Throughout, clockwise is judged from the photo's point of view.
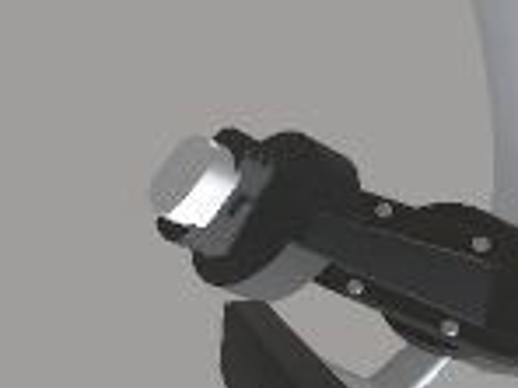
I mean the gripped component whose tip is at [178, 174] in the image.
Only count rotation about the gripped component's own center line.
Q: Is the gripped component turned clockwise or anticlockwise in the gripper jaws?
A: clockwise
